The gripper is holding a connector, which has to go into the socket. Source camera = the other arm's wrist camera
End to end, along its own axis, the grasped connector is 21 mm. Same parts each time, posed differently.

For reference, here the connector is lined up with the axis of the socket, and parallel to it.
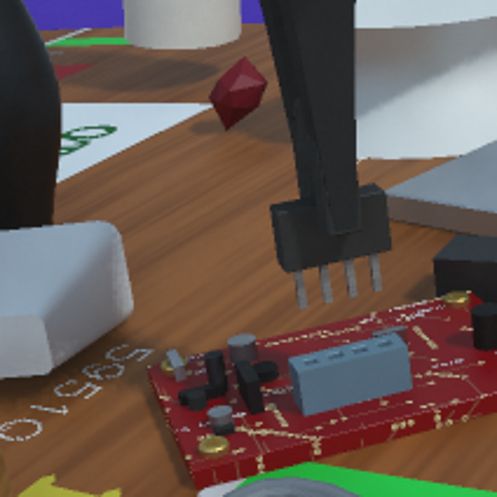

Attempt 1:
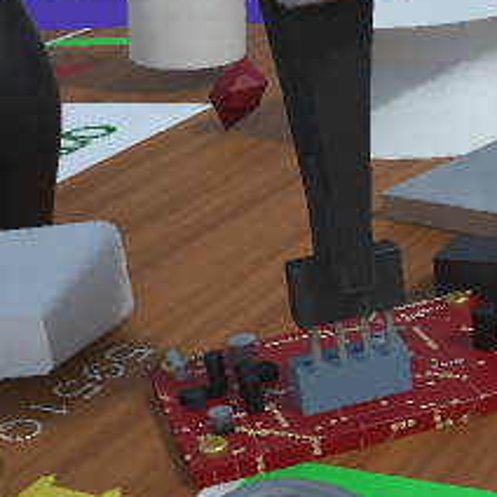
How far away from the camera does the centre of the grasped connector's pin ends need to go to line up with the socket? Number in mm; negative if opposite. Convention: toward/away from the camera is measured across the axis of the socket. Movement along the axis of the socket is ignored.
5

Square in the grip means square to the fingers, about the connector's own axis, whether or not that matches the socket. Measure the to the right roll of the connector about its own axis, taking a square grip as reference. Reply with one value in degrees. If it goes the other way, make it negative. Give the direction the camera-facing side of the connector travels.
0

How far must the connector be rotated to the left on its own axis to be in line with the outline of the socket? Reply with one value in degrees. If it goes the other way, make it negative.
0

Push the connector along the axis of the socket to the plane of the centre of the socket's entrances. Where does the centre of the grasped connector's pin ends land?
(355, 360)

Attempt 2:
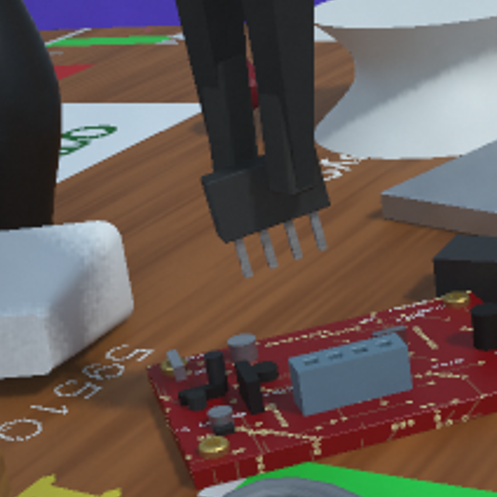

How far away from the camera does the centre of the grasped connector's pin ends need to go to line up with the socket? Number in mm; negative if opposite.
2

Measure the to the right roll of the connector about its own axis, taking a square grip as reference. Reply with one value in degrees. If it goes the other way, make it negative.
-27

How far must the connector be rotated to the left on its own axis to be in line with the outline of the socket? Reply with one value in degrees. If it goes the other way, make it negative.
2

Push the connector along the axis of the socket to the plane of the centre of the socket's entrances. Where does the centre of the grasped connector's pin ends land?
(300, 363)
